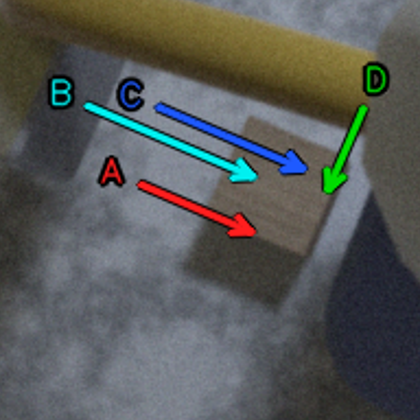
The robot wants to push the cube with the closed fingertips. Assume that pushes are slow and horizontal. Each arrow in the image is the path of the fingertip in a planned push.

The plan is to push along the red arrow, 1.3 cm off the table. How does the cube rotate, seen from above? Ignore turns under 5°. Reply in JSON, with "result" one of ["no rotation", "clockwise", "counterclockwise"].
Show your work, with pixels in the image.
The push goes from (141, 184) to (250, 231).
In the image, it goes mostly right.
The center of mass is at (280, 189).
The push's line passes below the center of mass.
Pushing right, below the center of mass, turns it counterclockwise.
Answer: {"result": "counterclockwise"}
